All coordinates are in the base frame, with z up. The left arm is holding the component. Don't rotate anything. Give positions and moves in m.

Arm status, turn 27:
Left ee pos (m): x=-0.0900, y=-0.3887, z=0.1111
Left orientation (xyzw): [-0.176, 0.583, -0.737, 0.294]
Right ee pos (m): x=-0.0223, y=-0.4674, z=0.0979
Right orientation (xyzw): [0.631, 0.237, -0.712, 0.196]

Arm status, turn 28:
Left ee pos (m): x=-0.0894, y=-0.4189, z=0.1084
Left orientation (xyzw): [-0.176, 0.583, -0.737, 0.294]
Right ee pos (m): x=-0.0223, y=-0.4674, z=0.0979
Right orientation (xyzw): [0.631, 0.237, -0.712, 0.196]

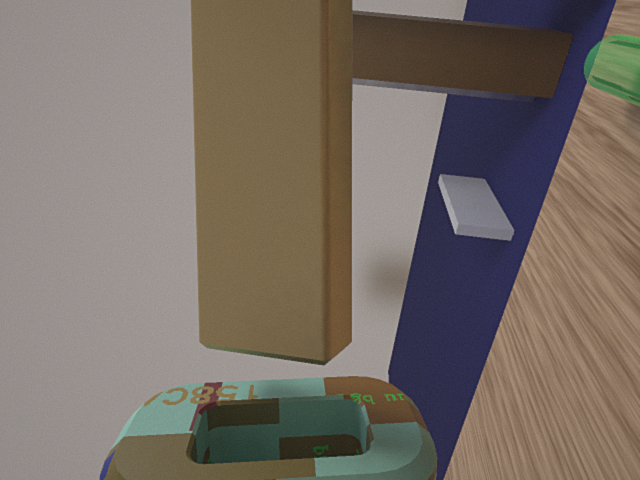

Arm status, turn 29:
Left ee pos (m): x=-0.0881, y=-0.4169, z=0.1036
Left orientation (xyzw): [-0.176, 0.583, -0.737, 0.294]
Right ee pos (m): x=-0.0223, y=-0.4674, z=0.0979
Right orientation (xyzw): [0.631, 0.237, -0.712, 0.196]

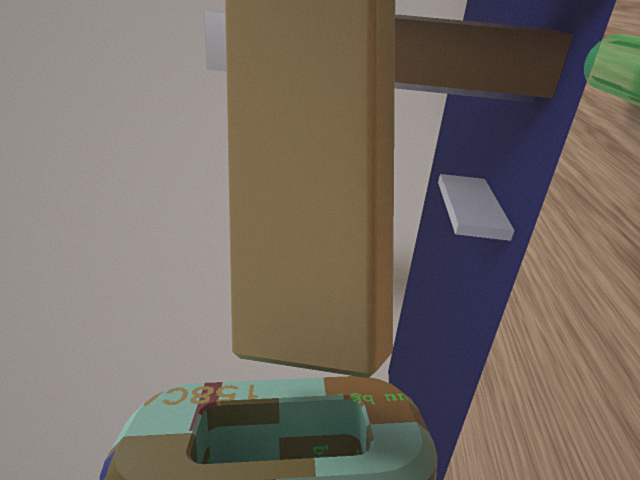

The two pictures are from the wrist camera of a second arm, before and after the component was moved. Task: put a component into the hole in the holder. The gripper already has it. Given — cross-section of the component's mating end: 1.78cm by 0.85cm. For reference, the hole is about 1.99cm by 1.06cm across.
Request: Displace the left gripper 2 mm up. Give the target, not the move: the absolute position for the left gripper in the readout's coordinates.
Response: x=-0.0881, y=-0.4169, z=0.1056
